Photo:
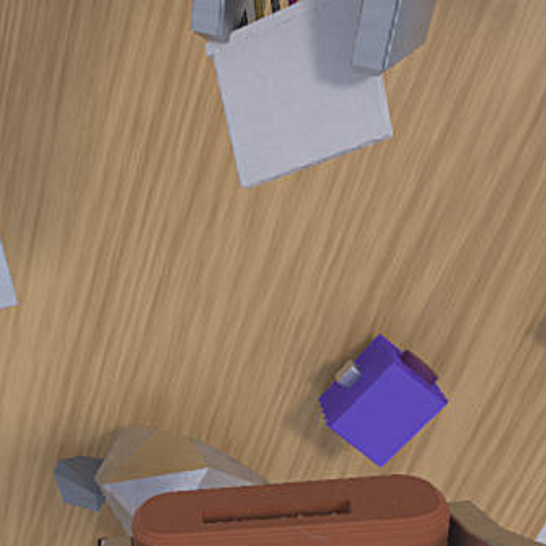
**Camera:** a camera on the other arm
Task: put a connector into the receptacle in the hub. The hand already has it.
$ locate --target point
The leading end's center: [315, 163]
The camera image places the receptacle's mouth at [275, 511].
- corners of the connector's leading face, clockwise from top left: [240, 188], [389, 134], [393, 137], [247, 189]
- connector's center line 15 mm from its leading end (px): [298, 77]
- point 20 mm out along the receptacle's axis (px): [273, 411]
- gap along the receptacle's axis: 55.3 mm
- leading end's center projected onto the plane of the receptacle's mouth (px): [315, 441]

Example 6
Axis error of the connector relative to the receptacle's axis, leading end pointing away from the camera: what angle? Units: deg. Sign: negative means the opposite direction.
-16

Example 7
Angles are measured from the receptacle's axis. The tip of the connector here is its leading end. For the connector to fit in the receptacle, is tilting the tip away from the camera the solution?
Yes

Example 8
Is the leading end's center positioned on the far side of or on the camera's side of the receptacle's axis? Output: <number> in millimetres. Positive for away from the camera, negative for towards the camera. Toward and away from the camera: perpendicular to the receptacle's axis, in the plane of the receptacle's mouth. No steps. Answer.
+31.7

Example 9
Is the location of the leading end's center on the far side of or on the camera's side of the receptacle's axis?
far side

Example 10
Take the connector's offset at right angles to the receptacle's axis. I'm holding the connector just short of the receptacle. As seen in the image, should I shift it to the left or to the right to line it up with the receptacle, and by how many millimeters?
To the left, 7.8 mm

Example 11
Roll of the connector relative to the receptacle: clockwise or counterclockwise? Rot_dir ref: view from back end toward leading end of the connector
clockwise

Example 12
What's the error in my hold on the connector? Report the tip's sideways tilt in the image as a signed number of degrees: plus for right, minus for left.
11°

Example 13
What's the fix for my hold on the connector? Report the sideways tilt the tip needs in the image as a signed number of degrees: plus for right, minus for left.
-11°
